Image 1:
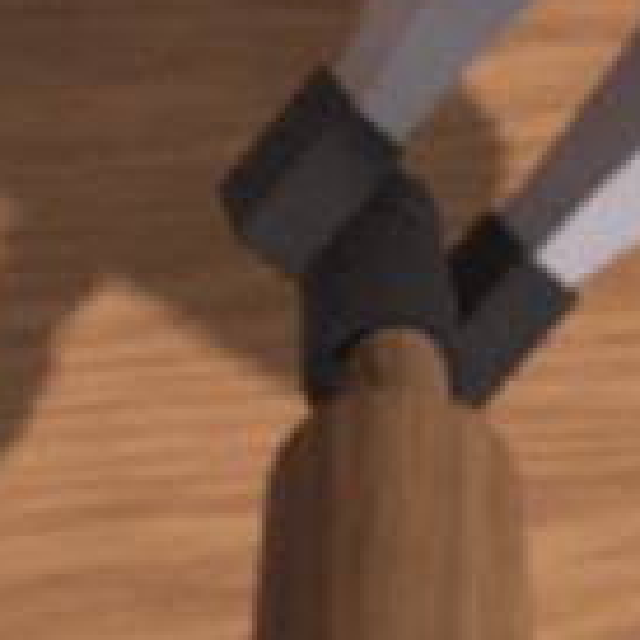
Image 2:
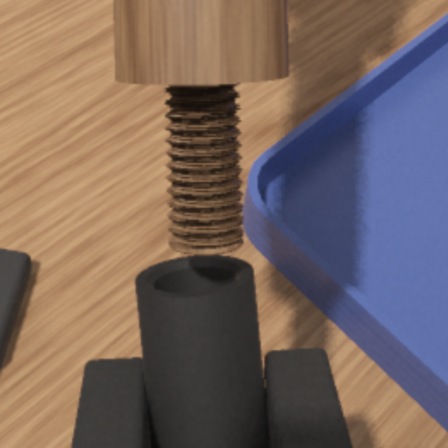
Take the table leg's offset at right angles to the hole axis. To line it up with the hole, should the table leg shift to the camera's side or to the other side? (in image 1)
the other side

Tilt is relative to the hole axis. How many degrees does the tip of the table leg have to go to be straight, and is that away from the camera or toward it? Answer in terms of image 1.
2°, toward the camera

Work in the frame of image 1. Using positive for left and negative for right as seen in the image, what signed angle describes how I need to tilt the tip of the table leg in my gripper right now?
3°

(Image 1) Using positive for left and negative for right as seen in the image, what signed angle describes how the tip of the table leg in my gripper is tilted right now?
-3°

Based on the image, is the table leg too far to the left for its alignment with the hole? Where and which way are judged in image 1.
No

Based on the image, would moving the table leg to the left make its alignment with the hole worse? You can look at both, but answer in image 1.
No

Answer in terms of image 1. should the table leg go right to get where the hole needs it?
no
